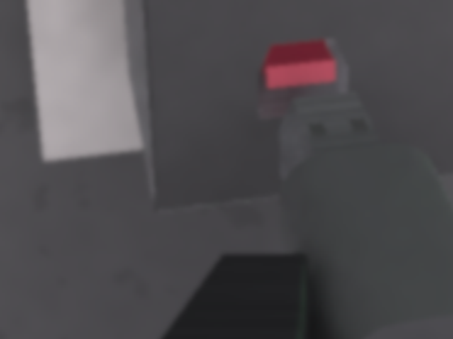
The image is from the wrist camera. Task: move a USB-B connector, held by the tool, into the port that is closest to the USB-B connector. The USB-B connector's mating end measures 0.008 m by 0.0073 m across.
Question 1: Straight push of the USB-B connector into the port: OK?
Yes. It's lined up and straight, so guide it straight in.
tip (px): x=323, y=129
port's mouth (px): x=302, y=78
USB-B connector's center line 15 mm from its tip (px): x=365, y=228
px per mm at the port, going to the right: 10.8
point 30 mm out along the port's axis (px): x=384, y=273
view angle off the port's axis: 32°
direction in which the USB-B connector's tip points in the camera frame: [-0.22, -0.42, 0.88]
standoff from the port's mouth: 9 mm
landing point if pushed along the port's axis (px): x=302, y=79
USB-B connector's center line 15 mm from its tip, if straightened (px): x=365, y=228
